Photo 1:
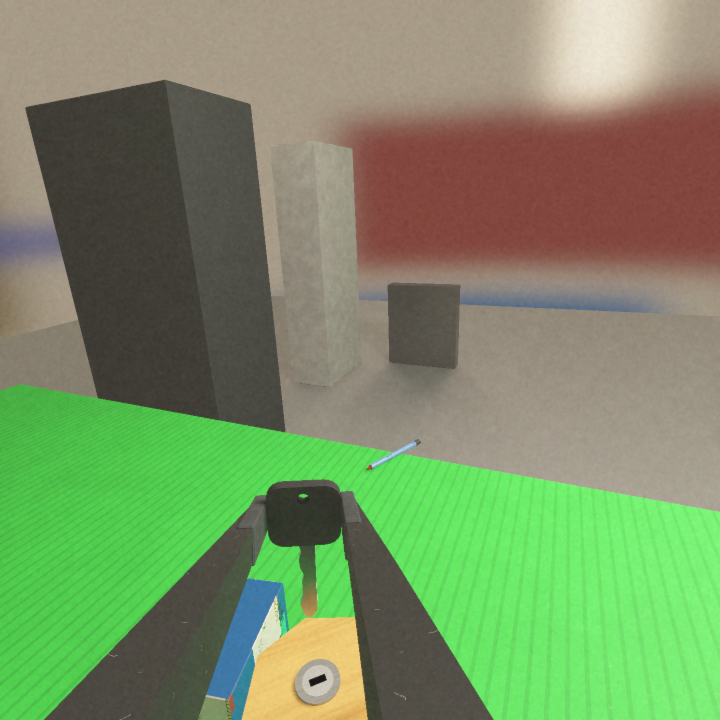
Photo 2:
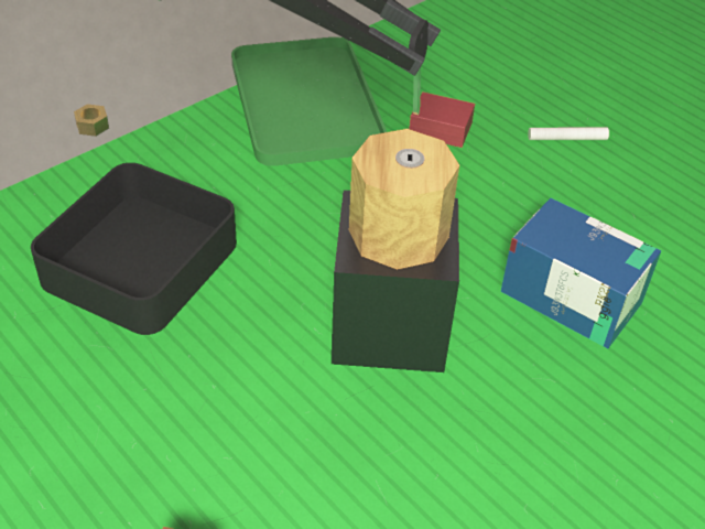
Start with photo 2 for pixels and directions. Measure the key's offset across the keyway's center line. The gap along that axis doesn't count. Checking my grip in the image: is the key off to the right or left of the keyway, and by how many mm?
Right, 1.2 mm
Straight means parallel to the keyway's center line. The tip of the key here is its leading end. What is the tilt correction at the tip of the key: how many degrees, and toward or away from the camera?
2° toward the camera
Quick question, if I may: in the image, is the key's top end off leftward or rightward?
It is off 4° leftward.
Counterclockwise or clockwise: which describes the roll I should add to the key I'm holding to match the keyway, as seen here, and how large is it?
Counterclockwise, 17°.
